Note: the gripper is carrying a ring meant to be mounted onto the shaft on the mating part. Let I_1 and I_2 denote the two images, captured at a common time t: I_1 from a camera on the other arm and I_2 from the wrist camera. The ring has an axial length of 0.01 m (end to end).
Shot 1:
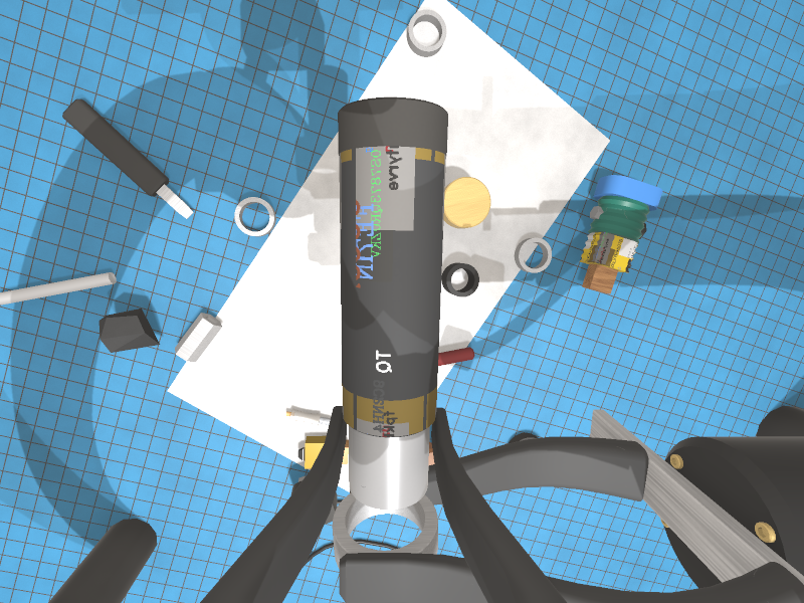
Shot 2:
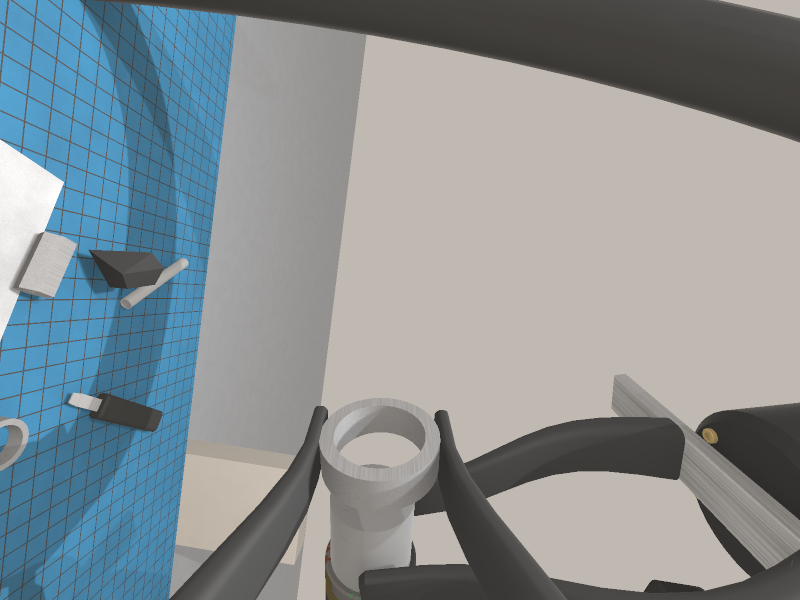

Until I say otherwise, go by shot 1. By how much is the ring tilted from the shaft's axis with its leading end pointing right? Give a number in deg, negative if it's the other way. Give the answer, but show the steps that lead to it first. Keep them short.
Leading end at (385, 516)
10 mm back along its center line: (386, 542)
If it were straight, that would be at (384, 543)
The difference has a component of 1.1 px right
At about 3.03 px/mm, that's 1.1 / 3.03 = 0.4 mm
Its back end leans asin(0.4 / 10) = 2° that way, so its leading end points left
Answer: -2
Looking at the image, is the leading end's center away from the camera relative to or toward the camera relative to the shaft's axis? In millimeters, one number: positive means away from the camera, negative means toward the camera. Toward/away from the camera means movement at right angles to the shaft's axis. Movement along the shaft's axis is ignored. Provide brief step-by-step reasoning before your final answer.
Shot 1: leading end at (385, 516), shaft at (388, 481)
Shot 2: leading end at (380, 462), shaft at (372, 494)
Let g be the gap along the axis, d the offset away from shot 1's camera, and s the offset to the right in shot 1
s ≈ -0.9 mm
In shot 1 it looks 10.2 mm out along the axis: 0.81 g - 0.58 d = 10.2
In shot 2 it looks 1.9 mm across the axis (right is positive): -1.0 d = 1.9
Solving: g = 11.2 mm, d = -1.9 mm
Answer: -1.9
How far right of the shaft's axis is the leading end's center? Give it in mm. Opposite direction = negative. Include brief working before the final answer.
Leading end at (385, 516), shaft at (388, 481)
Gap along the axis ≈ 11.3 mm
Pushed straight on, it lands at (385, 485)
Its miss has a component of 2.8 px left
Scale that way ≈ 3.11 px/mm
Offset = 2.8 / 3.11 = 0.9 mm
Answer: -0.9
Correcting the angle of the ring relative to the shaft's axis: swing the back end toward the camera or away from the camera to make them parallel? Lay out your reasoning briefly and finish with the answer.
Leading end at (385, 516)
10 mm back along its center line: (386, 542)
If it were straight, that would be at (384, 543)
The difference has a component of 0.9 px away from the camera
At about 2.41 px/mm, that's 0.9 / 2.41 = 0.4 mm
Its back end leans asin(0.4 / 10) = 2° that way, so its leading end points toward the camera
Answer: toward
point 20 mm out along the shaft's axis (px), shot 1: (387, 535)
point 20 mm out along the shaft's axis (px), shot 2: (374, 439)
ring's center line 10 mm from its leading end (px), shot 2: (379, 434)
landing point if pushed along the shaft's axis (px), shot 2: (378, 492)
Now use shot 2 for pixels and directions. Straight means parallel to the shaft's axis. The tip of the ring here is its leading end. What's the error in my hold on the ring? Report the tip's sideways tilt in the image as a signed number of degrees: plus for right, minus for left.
2°
